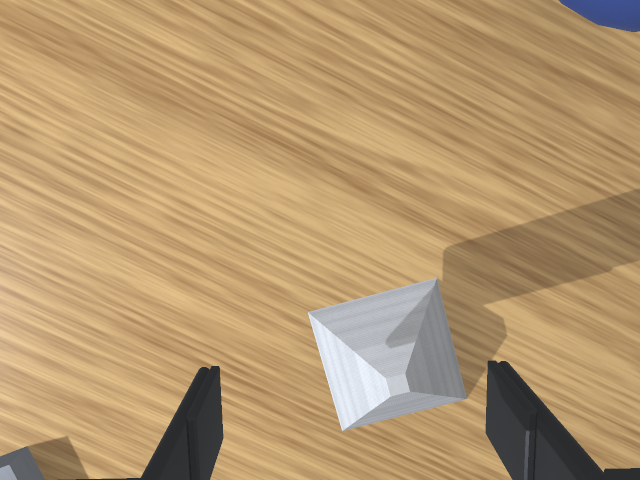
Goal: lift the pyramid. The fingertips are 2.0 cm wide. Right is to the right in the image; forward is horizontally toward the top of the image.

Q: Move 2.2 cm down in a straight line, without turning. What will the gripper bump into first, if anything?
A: Nothing
